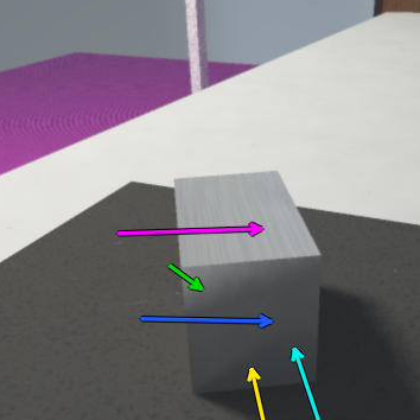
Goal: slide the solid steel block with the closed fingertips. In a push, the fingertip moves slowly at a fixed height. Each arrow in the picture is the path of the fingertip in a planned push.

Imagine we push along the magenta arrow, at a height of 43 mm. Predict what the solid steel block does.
It slides, and turns clockwise by about 45° (seen from above).
